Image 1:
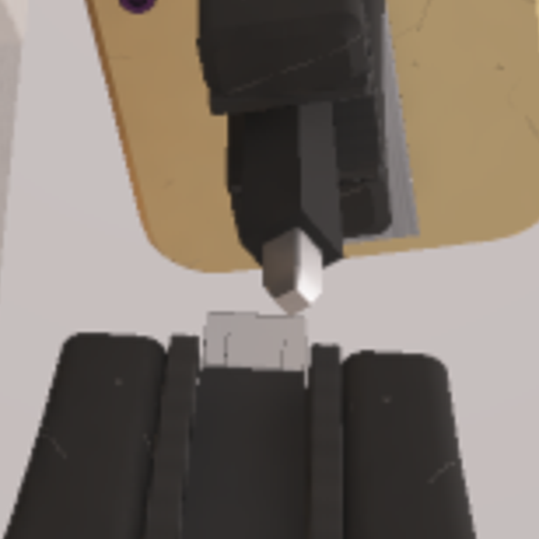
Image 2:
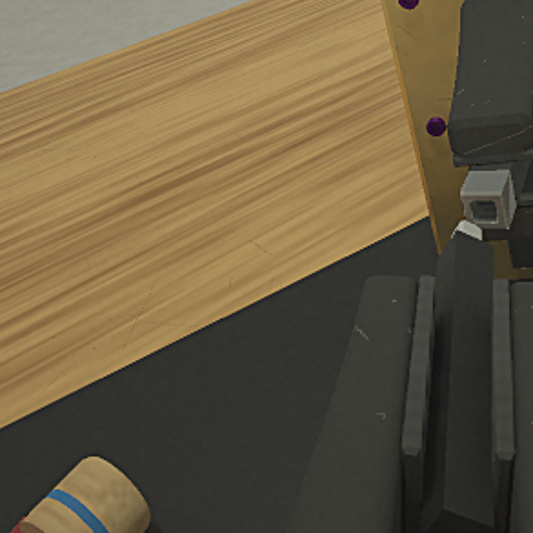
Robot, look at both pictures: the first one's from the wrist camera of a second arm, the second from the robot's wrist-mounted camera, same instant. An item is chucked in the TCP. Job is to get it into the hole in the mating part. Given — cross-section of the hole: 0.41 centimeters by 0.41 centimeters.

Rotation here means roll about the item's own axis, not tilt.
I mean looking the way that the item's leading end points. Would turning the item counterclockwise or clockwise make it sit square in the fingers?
Counterclockwise
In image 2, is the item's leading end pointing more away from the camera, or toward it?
Away
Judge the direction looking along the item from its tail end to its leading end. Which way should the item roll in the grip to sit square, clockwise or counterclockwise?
Counterclockwise
